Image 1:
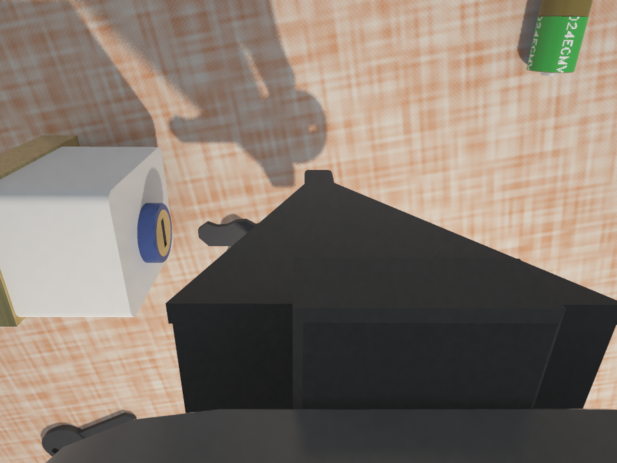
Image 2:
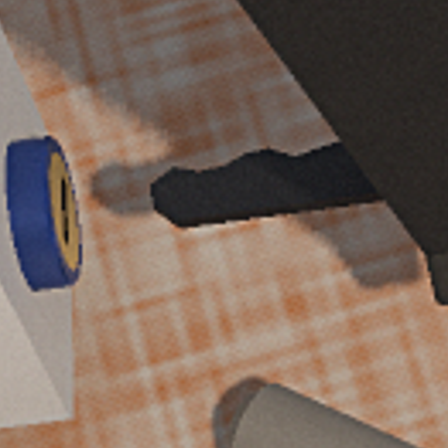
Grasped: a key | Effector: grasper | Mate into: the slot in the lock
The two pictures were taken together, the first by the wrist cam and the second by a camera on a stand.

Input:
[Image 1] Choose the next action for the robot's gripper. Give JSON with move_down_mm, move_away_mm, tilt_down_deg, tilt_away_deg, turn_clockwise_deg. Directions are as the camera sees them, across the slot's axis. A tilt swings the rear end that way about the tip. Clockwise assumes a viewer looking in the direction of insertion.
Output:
{"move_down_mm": 0.2, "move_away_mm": 0.0, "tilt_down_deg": 0, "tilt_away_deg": 0, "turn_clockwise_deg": 0}
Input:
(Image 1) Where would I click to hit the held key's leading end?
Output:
(198, 232)
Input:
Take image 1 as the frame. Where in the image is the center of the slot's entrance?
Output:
(163, 232)
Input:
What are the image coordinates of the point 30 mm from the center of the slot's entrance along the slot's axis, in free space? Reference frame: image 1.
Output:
(258, 233)
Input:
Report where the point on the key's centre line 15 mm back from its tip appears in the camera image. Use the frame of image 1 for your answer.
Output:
(245, 232)
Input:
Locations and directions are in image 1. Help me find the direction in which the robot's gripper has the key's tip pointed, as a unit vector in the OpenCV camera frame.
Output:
[-1.00, 0.00, -0.01]
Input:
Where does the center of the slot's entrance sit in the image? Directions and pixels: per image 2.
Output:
(64, 210)
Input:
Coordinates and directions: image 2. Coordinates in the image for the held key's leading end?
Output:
(153, 197)
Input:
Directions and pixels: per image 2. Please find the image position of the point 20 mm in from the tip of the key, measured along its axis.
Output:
(311, 176)
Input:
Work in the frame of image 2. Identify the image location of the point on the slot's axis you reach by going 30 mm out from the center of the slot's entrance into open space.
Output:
(302, 178)
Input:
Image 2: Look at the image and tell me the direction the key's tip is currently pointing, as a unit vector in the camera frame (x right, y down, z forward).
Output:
[-0.99, 0.14, 0.00]
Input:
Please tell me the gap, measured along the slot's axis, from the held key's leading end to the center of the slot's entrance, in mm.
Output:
11.1 mm
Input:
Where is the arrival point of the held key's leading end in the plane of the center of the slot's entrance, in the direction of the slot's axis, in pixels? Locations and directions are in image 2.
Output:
(64, 209)
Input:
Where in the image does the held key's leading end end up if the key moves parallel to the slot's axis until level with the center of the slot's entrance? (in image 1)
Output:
(163, 232)
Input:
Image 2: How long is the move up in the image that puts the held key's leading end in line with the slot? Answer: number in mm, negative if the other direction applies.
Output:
-0.1
